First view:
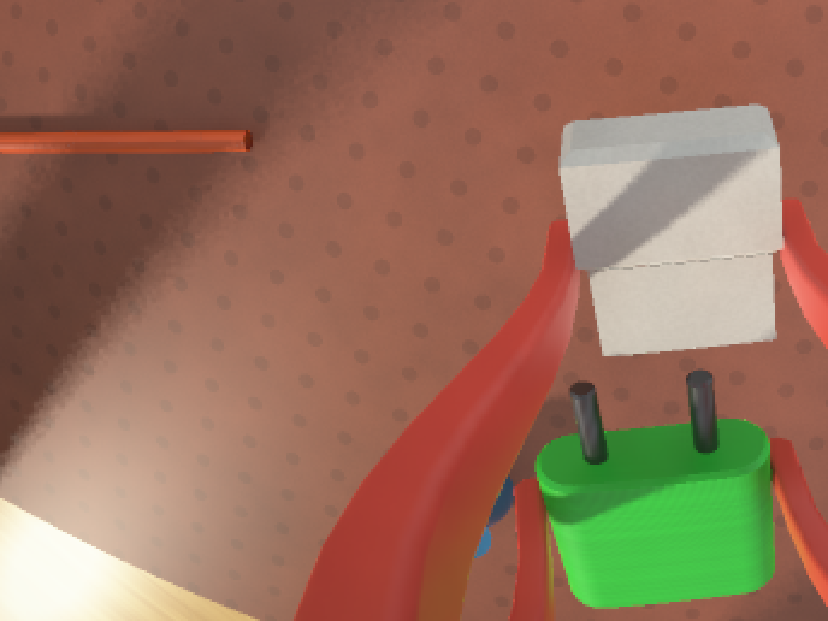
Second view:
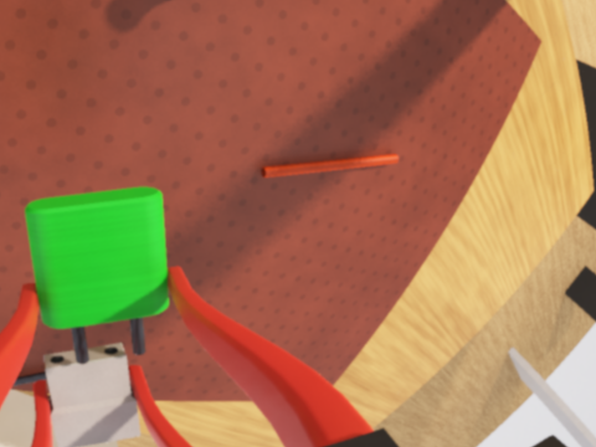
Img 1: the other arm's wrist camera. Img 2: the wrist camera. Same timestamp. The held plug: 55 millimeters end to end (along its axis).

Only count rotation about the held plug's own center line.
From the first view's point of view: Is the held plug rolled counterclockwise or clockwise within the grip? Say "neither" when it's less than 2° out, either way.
Clockwise
